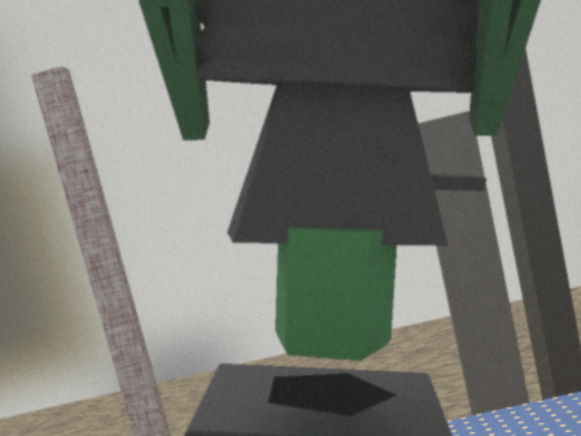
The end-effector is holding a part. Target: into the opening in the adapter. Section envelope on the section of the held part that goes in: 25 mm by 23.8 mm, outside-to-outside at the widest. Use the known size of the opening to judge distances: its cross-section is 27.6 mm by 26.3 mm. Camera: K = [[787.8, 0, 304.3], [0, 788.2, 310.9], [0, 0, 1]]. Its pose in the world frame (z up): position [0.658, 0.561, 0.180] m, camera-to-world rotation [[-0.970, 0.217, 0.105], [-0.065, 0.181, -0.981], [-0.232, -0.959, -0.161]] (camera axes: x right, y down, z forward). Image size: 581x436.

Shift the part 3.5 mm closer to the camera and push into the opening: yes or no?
No. Twist the part 12 degrees clockwise, as seen from its back end. Then make that move, and slide it straight in.

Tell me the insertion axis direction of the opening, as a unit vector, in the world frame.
[0.27, -0.04, -0.96]

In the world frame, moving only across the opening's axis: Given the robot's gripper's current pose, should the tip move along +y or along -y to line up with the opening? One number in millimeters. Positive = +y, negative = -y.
3.5
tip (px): [330, 345]
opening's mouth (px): [327, 391]
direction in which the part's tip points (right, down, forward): [-0.04, 0.97, 0.22]
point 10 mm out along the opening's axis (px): [329, 345]
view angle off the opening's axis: 71 degrees
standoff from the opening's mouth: 9.1 mm
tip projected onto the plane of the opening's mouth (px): [328, 386]
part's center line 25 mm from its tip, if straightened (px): [335, 225]
